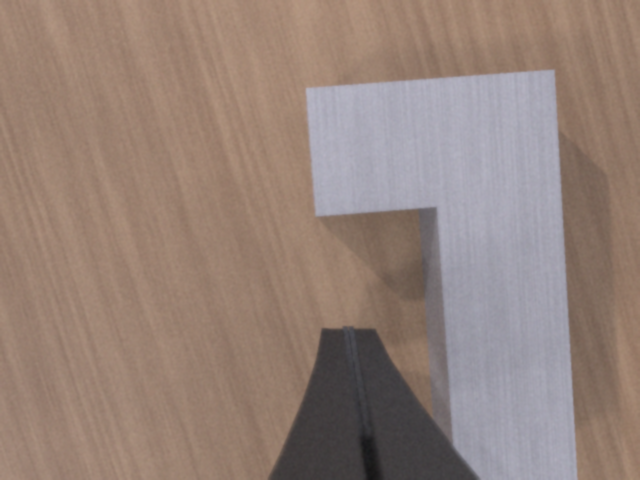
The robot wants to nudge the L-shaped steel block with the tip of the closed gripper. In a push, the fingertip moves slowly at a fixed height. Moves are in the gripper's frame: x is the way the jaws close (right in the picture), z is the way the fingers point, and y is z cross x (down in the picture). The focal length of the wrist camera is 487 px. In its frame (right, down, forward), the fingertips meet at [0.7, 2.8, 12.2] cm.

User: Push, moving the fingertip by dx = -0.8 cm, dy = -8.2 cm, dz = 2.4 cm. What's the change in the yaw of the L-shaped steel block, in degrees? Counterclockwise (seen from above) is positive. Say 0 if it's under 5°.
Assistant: -46

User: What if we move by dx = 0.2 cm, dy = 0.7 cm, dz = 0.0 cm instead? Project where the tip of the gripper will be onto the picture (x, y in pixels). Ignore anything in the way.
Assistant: [354, 372]

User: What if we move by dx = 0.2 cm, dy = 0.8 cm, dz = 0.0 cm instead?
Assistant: [352, 378]
